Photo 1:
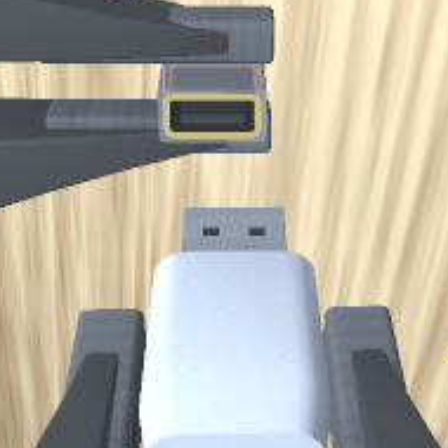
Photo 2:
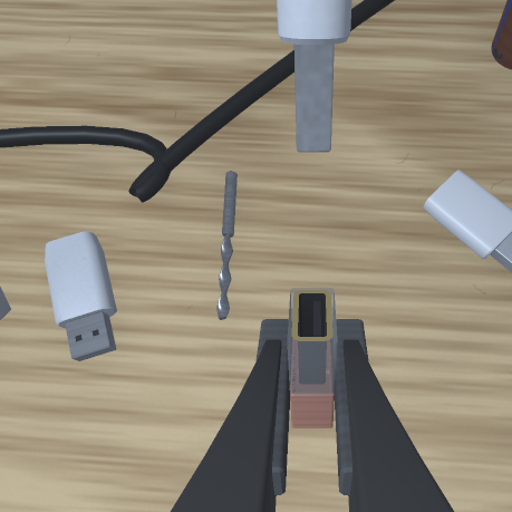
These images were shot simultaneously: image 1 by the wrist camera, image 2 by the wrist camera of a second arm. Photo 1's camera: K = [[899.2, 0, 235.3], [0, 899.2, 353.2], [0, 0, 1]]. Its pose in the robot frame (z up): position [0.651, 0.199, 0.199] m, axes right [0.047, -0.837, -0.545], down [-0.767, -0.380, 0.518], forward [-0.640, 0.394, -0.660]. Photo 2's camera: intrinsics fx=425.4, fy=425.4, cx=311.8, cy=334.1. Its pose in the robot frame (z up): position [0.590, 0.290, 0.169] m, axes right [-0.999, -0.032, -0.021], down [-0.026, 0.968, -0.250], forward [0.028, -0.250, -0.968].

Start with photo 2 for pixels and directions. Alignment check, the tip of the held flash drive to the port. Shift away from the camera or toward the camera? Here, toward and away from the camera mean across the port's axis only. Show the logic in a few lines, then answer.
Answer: Photo 2: leading end at (313,137), port at (312,313)
Photo 1: leading end at (234,222), port at (212,116)
Let g be the gap along the axis, d the offset away from photo 2's camera, and s the offset to the right in photo 2
s ≈ 0.1 mm
In photo 2 it looks 24.6 mm out along the axis: 0.78 g + 0.63 d = 24.6
In photo 1 it looks 3.0 mm across the axis (right is positive): 1.0 d + 0.03 s = 3.0
Solving: g = 29.1 mm, d = 3.0 mm
Final answer: Toward

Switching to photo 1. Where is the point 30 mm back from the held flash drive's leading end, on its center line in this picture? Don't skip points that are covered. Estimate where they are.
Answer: (235,386)

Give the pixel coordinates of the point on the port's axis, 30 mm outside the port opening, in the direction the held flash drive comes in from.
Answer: (209,224)

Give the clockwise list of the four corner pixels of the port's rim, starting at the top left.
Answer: (169,100), (255,100), (254,132), (170,132)

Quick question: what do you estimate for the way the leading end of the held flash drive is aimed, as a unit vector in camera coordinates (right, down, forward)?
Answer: [-0.01, -0.64, 0.77]

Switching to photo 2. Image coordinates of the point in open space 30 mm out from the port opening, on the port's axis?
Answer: (312,139)

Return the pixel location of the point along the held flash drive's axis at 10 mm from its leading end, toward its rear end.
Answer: (313,53)

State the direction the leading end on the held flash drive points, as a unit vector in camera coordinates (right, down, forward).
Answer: [0.00, 0.74, 0.67]

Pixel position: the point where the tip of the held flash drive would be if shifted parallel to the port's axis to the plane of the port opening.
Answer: (312,303)

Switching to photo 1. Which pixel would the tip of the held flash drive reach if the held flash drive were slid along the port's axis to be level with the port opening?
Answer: (232,117)
